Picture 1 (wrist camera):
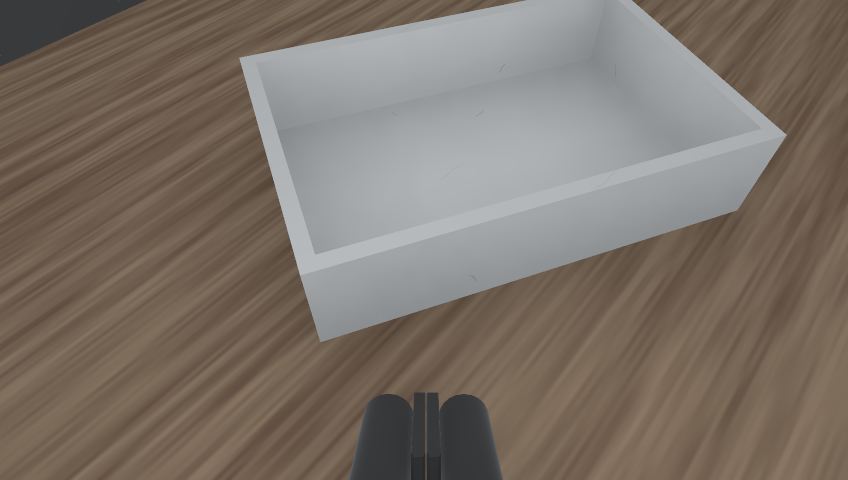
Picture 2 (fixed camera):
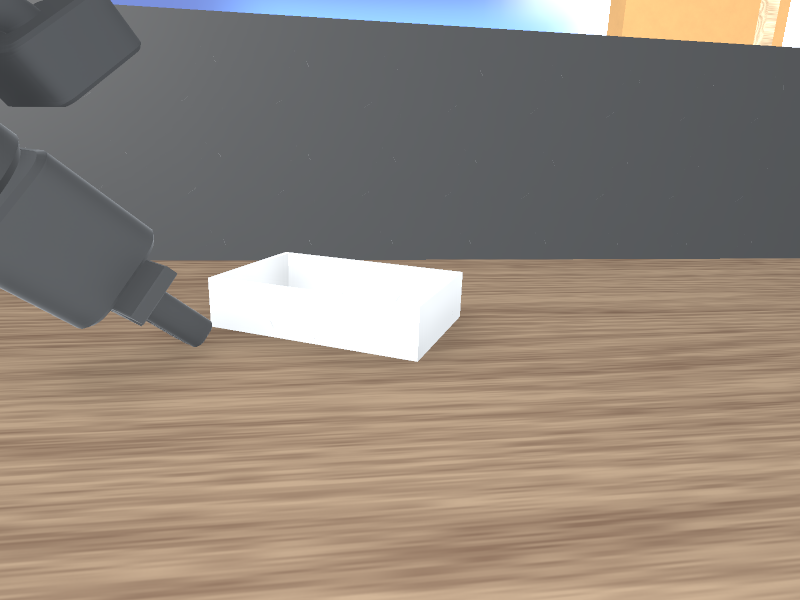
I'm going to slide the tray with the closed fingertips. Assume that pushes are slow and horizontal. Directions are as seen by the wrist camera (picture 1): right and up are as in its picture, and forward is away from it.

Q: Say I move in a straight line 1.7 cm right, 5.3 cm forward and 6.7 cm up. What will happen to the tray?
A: It slides, and turns clockwise by about 20° (seen from above).

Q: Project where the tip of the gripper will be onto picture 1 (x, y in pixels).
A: [482, 135]
